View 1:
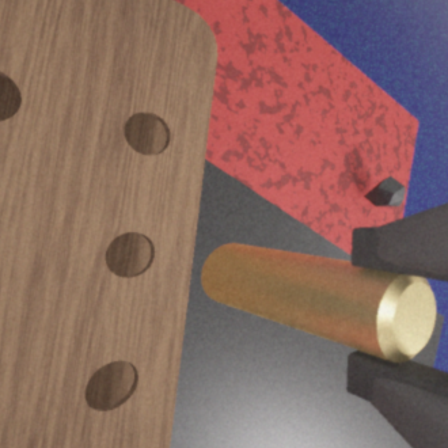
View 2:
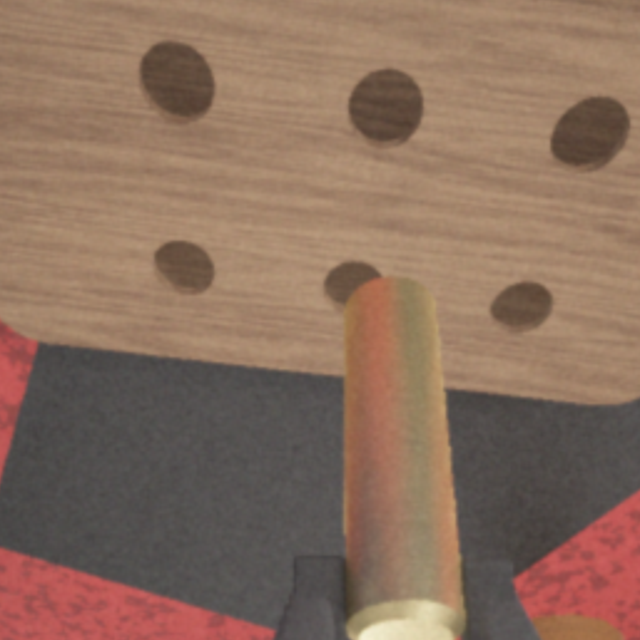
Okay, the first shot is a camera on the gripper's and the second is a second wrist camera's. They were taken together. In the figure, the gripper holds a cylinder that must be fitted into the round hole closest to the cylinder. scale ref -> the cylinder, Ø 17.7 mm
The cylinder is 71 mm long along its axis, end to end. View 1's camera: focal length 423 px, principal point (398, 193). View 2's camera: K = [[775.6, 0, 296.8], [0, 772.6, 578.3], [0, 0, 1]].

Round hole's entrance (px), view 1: (131, 254)
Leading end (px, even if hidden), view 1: (227, 272)
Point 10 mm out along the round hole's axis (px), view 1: (142, 256)
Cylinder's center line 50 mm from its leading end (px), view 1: (340, 299)
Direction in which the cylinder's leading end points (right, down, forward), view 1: [-0.77, -0.01, 0.64]
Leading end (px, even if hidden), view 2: (389, 307)
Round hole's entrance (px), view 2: (385, 110)
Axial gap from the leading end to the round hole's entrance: 71.6 mm
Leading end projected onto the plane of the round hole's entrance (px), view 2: (388, 122)
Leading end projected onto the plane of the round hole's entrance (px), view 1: (123, 257)

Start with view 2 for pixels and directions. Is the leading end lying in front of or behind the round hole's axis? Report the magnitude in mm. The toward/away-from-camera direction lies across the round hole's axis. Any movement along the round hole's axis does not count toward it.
Behind, 2.8 mm

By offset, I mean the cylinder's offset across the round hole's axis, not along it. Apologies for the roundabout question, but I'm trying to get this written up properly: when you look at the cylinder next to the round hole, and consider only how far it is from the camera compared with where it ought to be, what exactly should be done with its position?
Move it closer to the camera

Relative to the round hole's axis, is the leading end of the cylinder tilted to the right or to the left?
Left

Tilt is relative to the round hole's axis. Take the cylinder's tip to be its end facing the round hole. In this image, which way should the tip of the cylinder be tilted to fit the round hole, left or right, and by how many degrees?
Right, 1.8 degrees

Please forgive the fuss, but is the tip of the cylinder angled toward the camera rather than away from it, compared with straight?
Yes

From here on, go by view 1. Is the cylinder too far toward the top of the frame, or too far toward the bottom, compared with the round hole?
Too far toward the bottom

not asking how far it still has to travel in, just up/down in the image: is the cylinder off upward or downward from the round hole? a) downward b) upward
a
